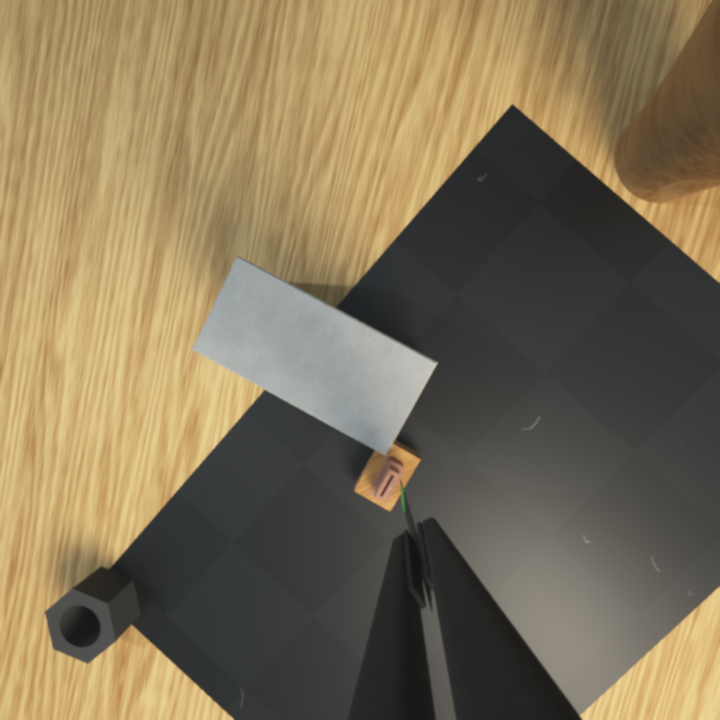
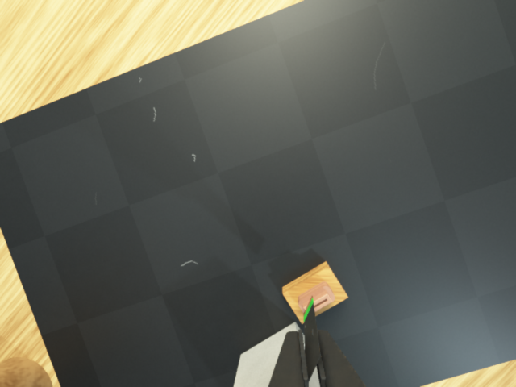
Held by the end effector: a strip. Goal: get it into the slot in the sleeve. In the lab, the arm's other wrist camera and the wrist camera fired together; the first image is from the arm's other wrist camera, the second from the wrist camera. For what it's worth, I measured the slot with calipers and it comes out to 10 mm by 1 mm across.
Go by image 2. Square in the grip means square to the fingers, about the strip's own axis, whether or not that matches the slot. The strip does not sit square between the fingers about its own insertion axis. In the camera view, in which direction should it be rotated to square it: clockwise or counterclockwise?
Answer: Counterclockwise

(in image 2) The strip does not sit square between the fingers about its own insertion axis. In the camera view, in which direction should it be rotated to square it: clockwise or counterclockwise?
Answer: Counterclockwise

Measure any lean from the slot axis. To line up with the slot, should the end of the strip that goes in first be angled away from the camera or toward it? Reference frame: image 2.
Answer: toward

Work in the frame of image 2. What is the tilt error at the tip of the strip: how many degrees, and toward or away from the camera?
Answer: 6° away from the camera

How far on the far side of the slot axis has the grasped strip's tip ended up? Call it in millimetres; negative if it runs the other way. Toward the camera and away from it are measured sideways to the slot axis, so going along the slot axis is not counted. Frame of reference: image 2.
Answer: -4

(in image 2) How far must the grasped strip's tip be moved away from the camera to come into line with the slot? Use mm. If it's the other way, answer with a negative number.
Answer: 4

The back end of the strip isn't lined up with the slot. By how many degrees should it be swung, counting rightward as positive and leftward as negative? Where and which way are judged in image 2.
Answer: +2°

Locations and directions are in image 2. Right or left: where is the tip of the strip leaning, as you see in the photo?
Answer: right

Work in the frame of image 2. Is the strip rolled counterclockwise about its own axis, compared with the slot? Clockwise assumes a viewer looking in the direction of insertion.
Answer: yes

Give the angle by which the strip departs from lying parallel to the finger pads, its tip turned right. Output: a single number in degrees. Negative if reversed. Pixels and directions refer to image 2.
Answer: 3
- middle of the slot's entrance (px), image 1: [387, 485]
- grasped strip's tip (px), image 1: [401, 490]
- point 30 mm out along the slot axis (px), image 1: [386, 520]
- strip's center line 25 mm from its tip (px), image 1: [411, 524]
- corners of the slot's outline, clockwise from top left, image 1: [391, 474], [393, 476], [382, 496], [380, 495]
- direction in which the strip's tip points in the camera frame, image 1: [-0.02, -0.10, 0.99]
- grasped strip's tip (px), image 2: [308, 304]
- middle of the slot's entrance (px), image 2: [317, 305]
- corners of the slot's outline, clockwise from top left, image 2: [308, 309], [326, 299], [327, 300], [309, 311]
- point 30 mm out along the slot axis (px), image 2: [326, 338]
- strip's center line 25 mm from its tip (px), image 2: [309, 326]
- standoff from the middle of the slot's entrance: 5 mm
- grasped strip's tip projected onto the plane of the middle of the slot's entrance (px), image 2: [307, 299]
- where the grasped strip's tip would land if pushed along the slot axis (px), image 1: [400, 485]

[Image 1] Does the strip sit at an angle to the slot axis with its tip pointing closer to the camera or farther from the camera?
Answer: closer

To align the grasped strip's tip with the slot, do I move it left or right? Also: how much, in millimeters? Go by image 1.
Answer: 6 mm left
